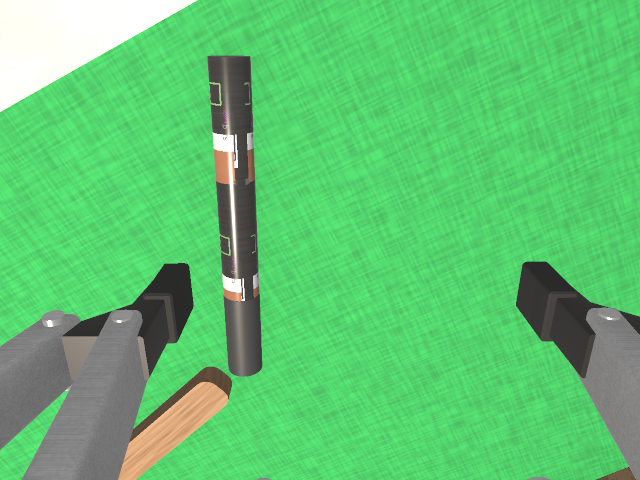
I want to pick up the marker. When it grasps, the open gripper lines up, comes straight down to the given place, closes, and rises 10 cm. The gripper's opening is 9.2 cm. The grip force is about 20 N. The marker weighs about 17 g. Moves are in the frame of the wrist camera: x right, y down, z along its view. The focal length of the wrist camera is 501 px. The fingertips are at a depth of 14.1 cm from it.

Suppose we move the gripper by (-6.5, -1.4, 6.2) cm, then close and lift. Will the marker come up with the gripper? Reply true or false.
false

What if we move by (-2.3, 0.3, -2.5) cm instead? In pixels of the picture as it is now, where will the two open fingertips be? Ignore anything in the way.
(62, 308) and (460, 306)

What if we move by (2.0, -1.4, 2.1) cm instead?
(270, 237) and (554, 236)
